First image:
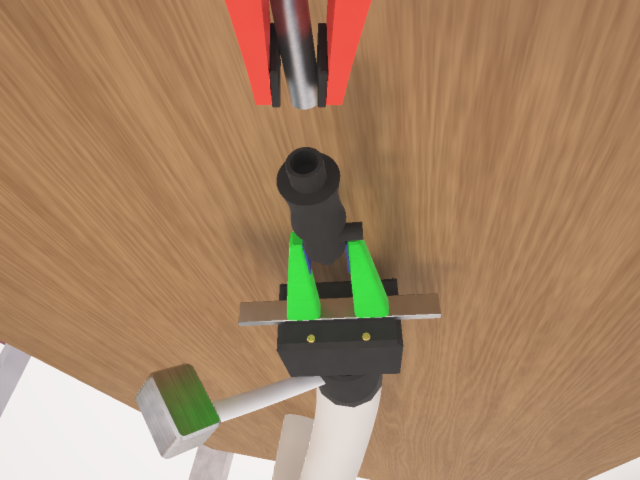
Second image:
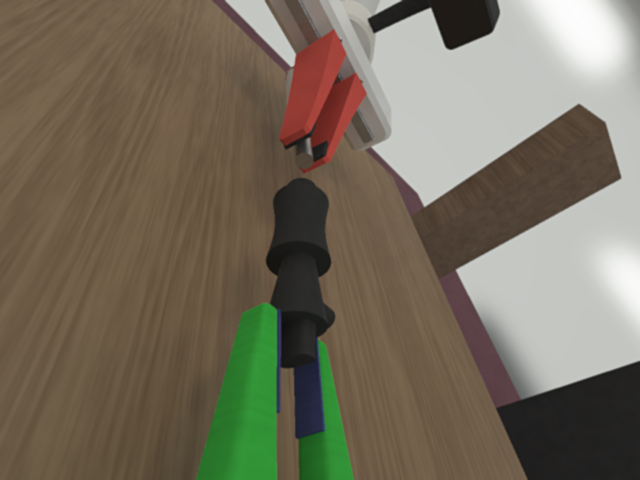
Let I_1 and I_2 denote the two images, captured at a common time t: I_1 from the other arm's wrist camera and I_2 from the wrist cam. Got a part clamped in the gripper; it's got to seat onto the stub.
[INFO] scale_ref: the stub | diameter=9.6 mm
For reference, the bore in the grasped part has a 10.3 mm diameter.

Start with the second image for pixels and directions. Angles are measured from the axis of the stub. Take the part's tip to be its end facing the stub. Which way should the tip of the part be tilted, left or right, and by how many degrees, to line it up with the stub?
Left, 4 degrees
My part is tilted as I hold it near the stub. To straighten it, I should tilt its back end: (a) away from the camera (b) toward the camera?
b
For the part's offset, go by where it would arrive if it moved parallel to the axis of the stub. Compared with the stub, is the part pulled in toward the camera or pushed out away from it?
Pulled in
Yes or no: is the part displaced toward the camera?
Yes
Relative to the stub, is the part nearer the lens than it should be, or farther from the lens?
Nearer
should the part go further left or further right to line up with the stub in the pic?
further right
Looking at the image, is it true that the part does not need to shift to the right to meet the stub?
No
